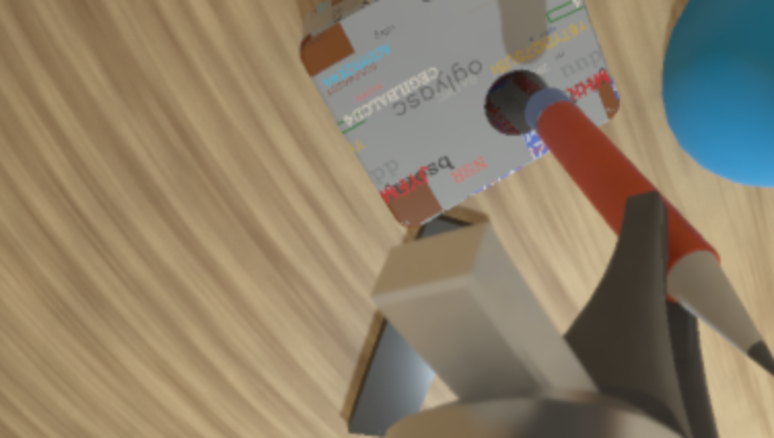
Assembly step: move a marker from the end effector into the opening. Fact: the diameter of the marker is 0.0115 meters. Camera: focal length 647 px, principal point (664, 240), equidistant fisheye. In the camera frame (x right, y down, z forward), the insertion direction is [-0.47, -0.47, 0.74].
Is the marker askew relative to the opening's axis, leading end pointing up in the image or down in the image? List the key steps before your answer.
Leading end at (546, 107)
50 mm back along its center line: (642, 219)
If it were straight, that would be at (637, 193)
The difference has a component of 27.8 px down in the image
At about 4.83 px/mm, that's 27.8 / 4.83 = 5.8 mm
Its back end leans asin(5.8 / 50) = 7° that way, so its leading end points up in the image
Final answer: Up

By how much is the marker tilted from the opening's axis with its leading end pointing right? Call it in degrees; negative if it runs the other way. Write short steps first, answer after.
Leading end at (546, 107)
50 mm back along its center line: (642, 219)
If it were straight, that would be at (637, 193)
The difference has a component of 5.5 px right
At about 5.13 px/mm, that's 5.5 / 5.13 = 1.1 mm
Its back end leans asin(1.1 / 50) = 1° that way, so its leading end points left
Final answer: -1

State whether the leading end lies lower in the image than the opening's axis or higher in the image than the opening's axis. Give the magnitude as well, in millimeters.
1.2 mm higher

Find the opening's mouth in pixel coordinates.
(518, 103)

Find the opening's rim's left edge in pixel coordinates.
(484, 110)

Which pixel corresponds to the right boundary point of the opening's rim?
(551, 96)

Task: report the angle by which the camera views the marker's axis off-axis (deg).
32

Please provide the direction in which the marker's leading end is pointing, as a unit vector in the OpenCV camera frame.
[-0.49, -0.56, 0.67]

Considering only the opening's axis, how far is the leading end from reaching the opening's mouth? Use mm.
10.5 mm

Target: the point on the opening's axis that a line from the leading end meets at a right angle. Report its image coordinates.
(530, 115)

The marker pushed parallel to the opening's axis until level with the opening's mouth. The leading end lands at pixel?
(533, 95)
